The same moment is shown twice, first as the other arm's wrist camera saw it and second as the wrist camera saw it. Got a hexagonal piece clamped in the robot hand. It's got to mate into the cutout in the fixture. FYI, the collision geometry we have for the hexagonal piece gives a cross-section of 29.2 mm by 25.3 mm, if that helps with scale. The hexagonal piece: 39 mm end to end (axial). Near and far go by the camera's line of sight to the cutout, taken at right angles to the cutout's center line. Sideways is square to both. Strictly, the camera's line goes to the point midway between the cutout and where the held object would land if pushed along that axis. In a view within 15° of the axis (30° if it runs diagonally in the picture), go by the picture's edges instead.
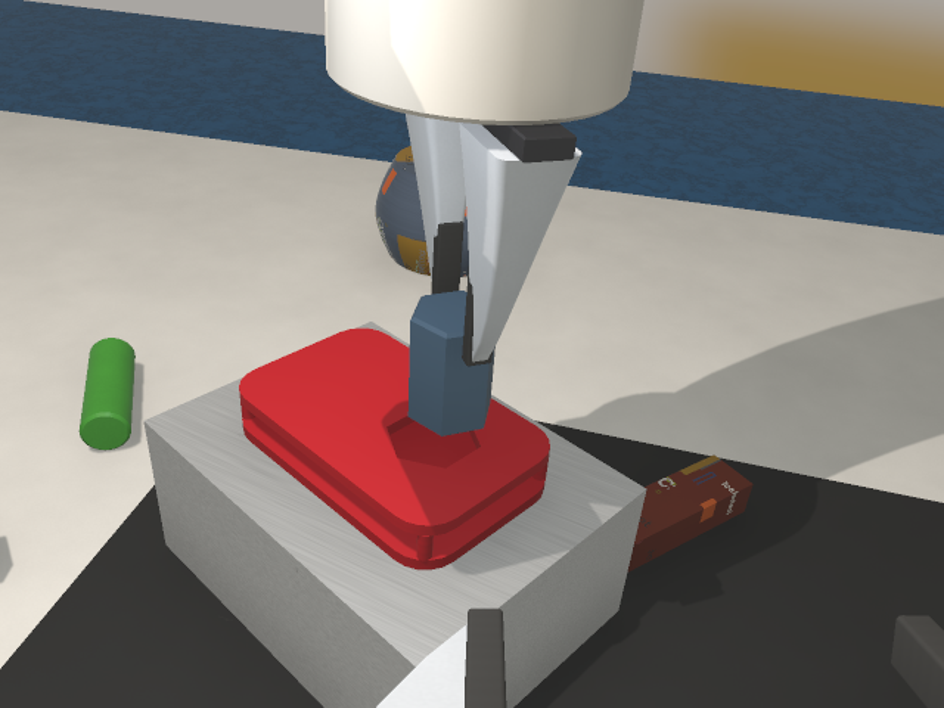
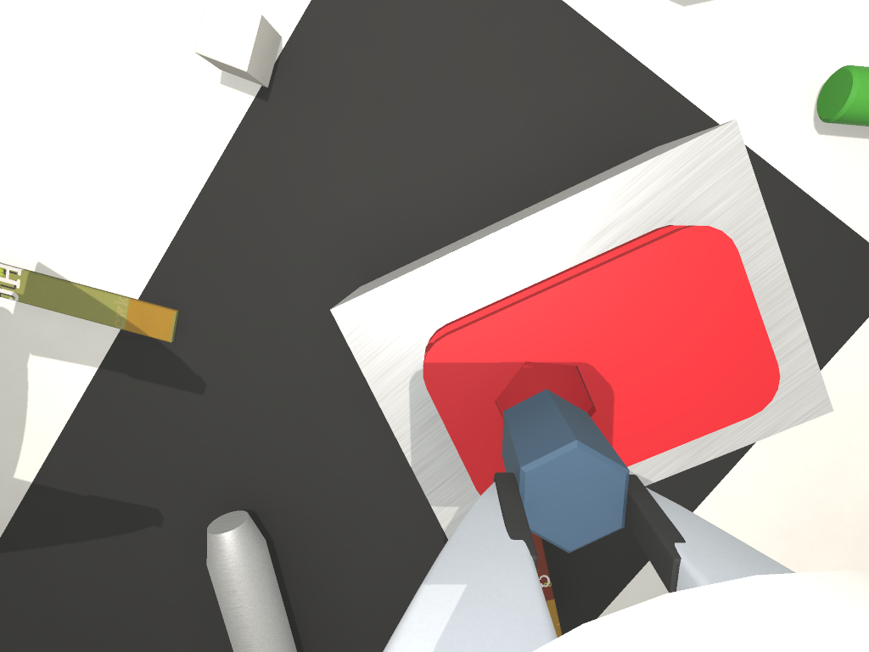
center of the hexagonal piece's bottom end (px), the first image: (449, 411)
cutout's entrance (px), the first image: (433, 436)
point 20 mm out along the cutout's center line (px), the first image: (435, 389)
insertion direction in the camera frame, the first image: [-0.06, 0.83, 0.55]
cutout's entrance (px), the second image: (545, 406)
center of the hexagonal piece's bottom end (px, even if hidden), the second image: (543, 432)
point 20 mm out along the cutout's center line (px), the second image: (558, 430)
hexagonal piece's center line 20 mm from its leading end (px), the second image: (556, 462)
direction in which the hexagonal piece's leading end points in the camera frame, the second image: [0.03, -0.19, 0.98]
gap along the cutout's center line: 12 mm
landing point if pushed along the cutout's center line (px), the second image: (536, 418)
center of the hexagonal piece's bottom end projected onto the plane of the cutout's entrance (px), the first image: (448, 439)
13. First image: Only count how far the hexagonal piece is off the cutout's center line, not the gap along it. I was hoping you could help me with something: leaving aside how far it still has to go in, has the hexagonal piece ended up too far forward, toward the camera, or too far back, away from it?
forward
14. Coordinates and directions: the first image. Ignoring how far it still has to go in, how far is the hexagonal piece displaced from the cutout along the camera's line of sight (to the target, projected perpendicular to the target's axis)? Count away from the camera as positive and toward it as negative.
-1 mm
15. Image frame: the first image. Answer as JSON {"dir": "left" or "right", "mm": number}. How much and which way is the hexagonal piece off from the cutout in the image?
{"dir": "right", "mm": 5}
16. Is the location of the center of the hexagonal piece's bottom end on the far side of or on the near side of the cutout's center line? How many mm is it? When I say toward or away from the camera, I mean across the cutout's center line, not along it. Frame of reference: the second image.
3 mm to the far side
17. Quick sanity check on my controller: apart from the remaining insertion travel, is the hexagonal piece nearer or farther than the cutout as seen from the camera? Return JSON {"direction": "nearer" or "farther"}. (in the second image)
{"direction": "farther"}
